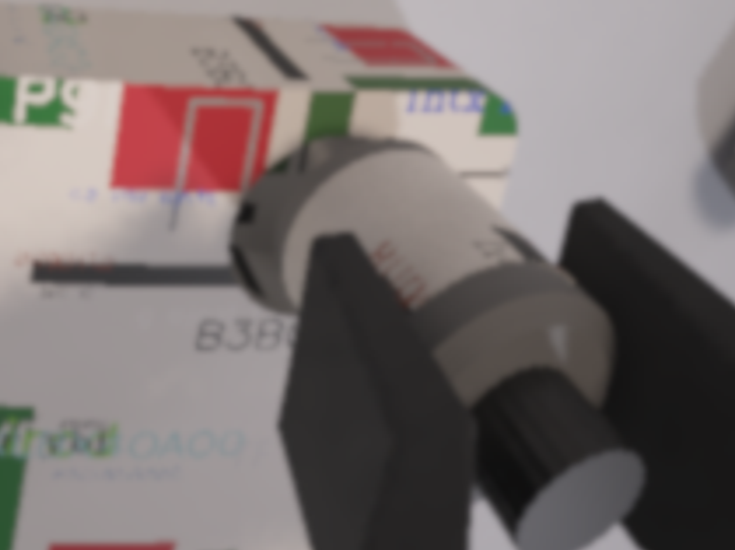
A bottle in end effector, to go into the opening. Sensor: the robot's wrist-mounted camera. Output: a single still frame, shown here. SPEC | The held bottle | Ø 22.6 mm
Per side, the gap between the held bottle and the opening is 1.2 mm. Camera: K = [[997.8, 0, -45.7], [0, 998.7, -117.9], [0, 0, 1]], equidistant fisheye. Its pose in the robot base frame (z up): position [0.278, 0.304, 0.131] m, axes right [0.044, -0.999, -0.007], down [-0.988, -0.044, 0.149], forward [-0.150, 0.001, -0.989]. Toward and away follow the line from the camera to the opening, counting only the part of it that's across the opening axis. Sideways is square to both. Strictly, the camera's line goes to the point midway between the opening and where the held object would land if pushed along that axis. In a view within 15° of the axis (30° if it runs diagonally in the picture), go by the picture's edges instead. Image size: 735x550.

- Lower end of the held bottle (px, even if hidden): (363, 221)
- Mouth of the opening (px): (328, 231)
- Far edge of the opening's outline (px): (374, 292)
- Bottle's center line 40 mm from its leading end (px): (526, 435)
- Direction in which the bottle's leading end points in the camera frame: [0.01, -0.15, 0.99]
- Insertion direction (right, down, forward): [0.01, -0.15, 0.99]

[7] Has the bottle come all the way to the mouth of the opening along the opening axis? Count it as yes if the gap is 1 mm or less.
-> No
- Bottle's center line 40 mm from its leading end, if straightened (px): (526, 435)
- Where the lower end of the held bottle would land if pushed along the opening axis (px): (344, 198)

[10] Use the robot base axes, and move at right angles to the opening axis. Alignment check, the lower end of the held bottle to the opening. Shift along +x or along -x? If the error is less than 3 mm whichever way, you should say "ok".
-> -x

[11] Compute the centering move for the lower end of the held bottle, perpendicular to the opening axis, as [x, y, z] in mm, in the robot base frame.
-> [-4.3, 1.4, 0.0]

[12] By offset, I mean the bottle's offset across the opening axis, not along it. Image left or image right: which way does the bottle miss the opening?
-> Image right

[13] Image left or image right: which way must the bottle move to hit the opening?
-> Image left

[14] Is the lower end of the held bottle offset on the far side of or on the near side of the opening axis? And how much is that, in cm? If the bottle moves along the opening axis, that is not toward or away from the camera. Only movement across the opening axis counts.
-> Near side, 0.2 cm
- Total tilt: 0°
